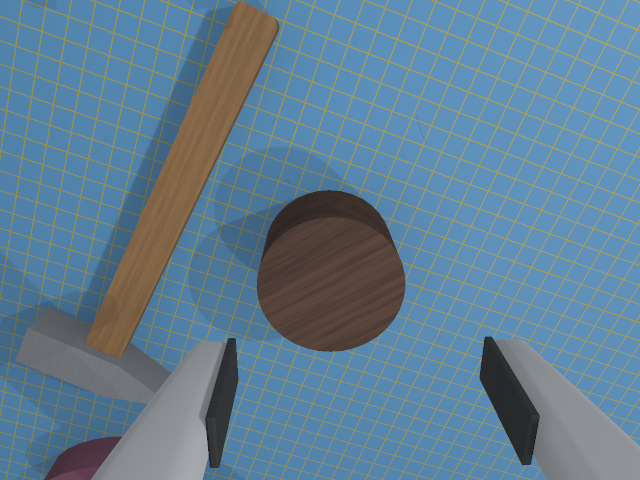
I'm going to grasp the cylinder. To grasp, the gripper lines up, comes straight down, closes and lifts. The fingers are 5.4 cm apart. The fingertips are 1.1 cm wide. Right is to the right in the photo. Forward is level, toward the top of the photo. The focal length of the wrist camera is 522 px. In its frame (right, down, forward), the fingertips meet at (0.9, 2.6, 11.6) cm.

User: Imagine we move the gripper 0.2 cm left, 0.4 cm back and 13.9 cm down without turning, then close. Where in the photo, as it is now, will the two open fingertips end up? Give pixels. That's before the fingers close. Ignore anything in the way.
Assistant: (272, 199) and (387, 199)

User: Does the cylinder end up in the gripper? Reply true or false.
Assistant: false

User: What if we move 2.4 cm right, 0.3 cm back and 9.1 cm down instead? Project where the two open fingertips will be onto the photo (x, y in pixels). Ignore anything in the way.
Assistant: (331, 230) and (470, 230)

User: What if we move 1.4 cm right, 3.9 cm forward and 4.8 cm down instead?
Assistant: (302, 140) and (494, 140)

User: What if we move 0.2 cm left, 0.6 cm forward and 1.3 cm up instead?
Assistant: (218, 369) and (496, 366)
